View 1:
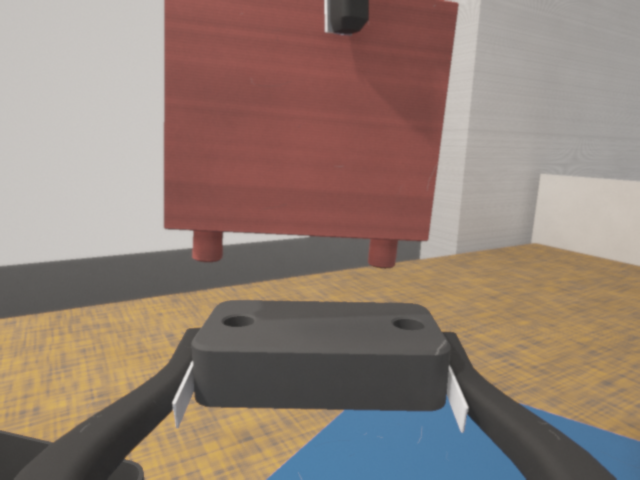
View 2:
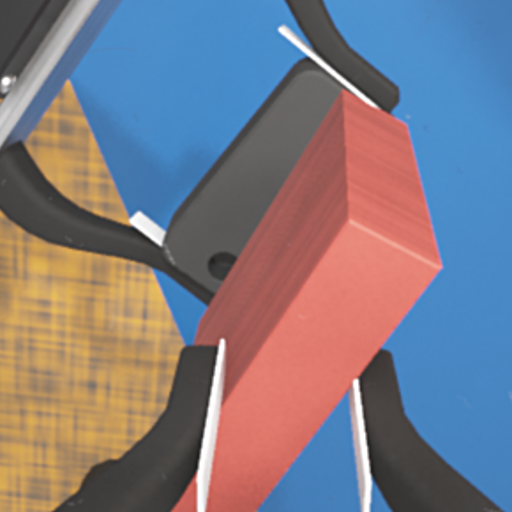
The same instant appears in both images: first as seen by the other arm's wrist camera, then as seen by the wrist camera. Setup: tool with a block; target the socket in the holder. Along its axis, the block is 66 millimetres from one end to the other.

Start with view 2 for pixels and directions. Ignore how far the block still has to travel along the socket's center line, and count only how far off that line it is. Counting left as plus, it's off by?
-4.5 mm
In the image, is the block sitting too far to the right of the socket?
Yes
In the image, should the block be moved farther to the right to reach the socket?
No
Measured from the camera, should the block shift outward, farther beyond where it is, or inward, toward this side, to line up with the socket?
Outward
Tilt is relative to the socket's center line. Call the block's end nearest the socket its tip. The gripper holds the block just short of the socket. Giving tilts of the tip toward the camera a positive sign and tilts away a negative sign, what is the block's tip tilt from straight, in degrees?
+3°
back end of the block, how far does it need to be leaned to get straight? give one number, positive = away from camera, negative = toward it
-3°
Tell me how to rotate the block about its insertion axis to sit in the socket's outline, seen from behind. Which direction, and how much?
Clockwise, 9 degrees
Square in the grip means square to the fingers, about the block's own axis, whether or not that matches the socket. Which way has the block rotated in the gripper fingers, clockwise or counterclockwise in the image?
Clockwise
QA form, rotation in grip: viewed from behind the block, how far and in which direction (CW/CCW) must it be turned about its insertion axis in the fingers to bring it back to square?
28° CCW
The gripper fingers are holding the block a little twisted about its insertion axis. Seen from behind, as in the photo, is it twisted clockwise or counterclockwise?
Clockwise
